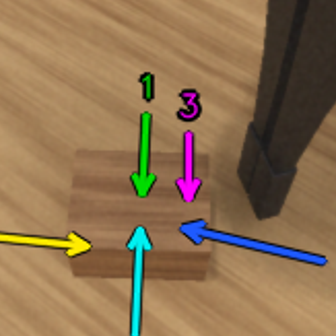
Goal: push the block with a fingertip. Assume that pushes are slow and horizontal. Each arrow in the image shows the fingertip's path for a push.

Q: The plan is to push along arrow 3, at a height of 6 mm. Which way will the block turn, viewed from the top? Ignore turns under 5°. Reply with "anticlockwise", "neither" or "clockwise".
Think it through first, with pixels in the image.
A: The push goes from (188, 134) to (188, 197).
In the image, it goes mostly down.
The center of mass is at (140, 215). Projected to the push's height, it's at (140, 223).
The push's line passes right of the center of mass.
Pushing down, right of the center of mass, turns it clockwise.
Answer: clockwise
